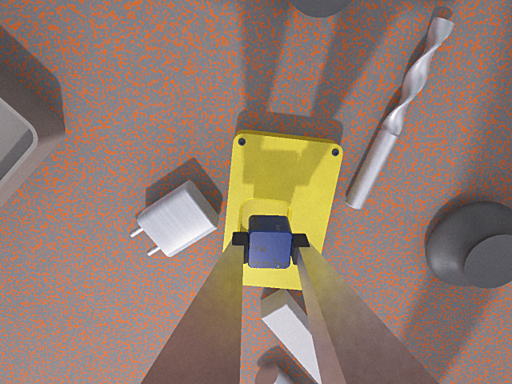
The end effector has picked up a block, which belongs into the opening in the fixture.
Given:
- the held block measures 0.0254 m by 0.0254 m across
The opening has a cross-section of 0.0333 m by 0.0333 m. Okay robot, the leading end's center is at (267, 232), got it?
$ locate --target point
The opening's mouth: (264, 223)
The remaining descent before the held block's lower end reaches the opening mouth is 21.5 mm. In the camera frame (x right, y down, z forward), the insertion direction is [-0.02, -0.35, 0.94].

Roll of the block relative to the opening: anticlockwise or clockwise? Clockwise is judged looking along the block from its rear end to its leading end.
anticlockwise

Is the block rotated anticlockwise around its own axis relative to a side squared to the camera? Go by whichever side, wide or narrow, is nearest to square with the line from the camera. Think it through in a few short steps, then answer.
Across its leading end, its midline runs from (249, 231) to (286, 233)
Square to the camera, that would run from (249, 234) to (286, 230)
So it's rolled about 9° clockwise
Answer: no

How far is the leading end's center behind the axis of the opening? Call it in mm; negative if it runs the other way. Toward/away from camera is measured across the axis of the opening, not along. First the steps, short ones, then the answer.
Leading end at (267, 232), opening at (264, 223)
Gap along the axis ≈ 21.5 mm
Pushed straight in, it lands at (266, 218)
Its miss has a component of 4.8 px toward the viewer
Scale that way ≈ 1.27 px/mm
Offset = 4.8 / 1.27 = 3.8 mm
Answer: -3.8
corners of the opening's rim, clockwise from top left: (243, 199), (291, 204), (283, 245), (238, 241)
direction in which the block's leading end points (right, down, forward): [-0.02, -0.35, 0.94]
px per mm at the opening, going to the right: 1.4
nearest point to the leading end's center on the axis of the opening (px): (265, 237)
